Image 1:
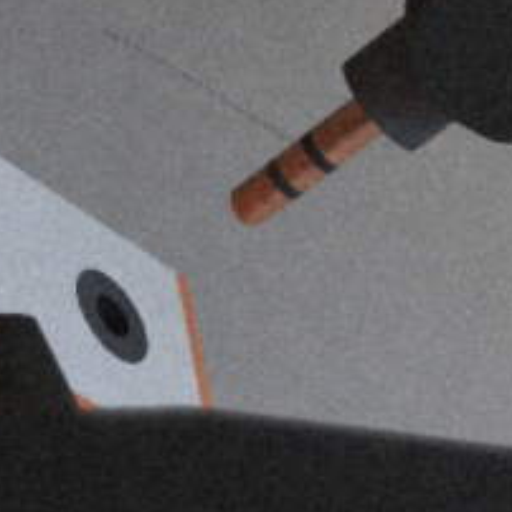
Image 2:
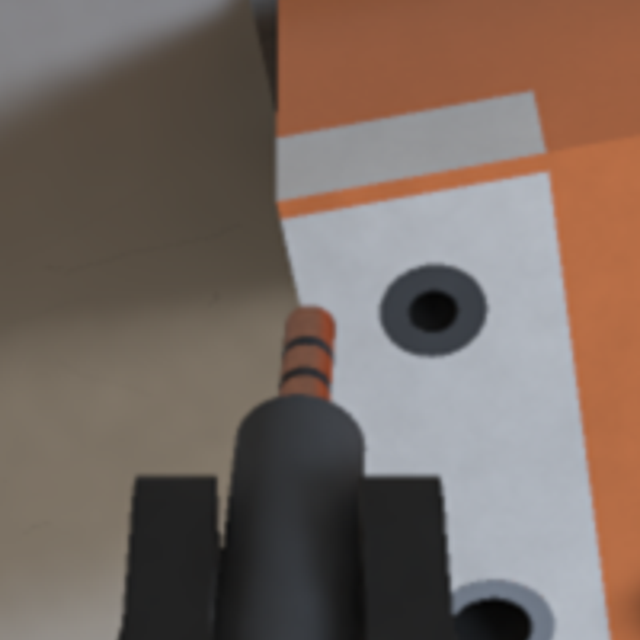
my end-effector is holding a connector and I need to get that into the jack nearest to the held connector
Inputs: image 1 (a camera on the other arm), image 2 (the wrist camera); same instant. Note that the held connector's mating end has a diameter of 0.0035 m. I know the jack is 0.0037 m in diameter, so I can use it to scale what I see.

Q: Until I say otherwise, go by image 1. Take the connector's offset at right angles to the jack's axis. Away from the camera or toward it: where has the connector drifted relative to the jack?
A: Away from it
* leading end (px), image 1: [240, 212]
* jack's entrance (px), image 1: [112, 316]
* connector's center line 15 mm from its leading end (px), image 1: [390, 97]
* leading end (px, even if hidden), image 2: [311, 322]
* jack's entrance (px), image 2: [433, 311]
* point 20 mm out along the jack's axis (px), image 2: [449, 470]
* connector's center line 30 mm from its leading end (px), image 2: [285, 616]
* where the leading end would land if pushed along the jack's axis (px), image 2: [309, 255]
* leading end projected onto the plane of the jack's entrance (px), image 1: [152, 269]
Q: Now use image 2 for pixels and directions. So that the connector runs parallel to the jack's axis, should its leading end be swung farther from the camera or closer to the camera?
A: farther
